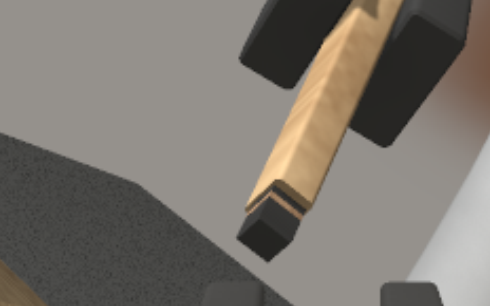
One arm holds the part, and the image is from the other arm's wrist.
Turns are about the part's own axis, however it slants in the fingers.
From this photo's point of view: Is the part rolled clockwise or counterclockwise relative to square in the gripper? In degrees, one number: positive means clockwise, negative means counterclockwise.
9
